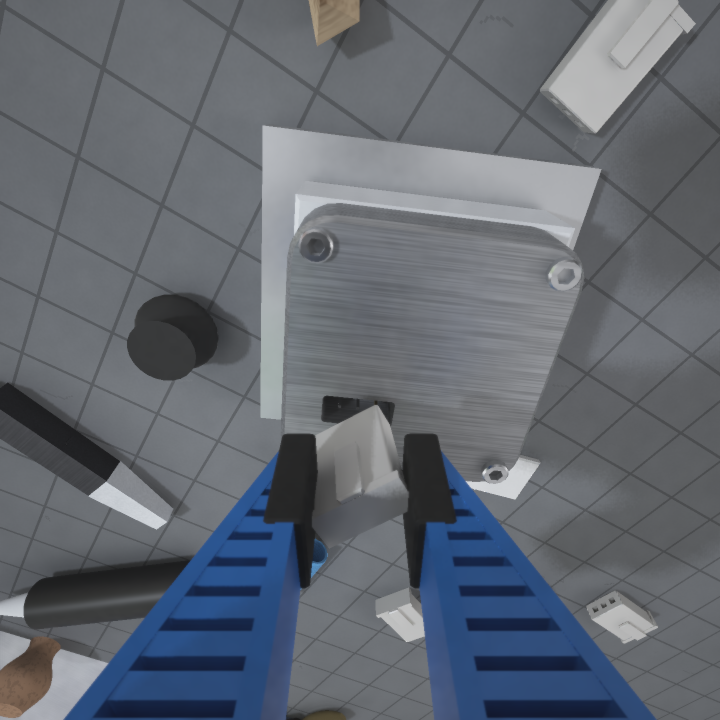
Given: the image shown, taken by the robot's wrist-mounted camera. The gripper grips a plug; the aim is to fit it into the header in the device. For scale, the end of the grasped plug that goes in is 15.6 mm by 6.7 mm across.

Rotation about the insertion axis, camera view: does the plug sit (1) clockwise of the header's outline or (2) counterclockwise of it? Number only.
2
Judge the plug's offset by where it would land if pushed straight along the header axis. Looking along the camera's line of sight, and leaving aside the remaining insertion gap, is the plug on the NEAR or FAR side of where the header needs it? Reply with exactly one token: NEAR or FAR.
FAR
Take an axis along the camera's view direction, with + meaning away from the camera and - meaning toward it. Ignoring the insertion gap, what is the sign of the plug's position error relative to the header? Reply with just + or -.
+
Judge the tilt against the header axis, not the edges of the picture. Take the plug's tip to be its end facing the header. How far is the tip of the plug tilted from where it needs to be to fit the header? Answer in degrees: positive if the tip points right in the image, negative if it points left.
-5°
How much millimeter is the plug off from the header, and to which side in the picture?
1.0 mm to the left
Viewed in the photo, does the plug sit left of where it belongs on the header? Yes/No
Yes
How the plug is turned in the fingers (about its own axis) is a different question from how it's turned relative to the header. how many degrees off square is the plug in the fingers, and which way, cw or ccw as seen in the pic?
28° ccw
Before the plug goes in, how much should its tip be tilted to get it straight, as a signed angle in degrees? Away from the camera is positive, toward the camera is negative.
-6°
